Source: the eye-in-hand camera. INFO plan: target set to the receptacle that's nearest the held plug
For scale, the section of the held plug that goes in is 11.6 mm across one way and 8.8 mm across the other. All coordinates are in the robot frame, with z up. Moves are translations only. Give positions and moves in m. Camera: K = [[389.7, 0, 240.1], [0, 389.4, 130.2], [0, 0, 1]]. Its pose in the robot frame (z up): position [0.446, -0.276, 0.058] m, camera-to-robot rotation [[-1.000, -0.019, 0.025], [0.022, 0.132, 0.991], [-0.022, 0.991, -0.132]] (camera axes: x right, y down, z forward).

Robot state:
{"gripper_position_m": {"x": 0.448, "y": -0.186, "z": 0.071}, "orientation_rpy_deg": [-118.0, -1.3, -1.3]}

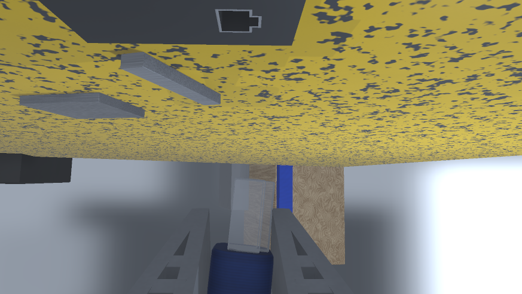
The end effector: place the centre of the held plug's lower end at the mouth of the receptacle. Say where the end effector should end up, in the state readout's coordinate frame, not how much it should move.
{"x": 0.452, "y": -0.186, "z": 0.034}

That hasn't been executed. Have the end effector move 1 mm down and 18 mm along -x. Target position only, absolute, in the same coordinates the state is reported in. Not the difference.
{"x": 0.430, "y": -0.186, "z": 0.070}

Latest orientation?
[-118.0, -1.3, -1.3]
